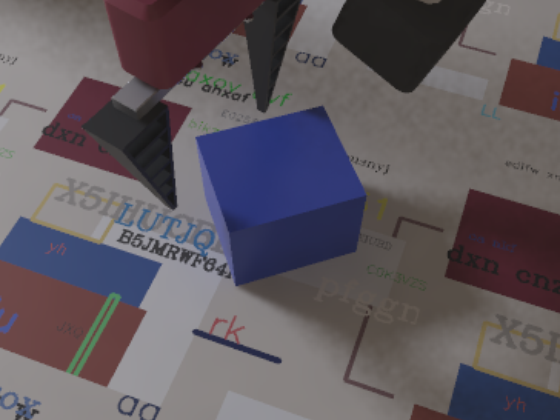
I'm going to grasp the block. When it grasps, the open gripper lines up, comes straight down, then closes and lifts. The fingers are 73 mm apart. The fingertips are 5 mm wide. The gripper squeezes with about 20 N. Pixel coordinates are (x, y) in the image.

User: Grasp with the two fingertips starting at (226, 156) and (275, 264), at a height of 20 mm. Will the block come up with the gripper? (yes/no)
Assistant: yes
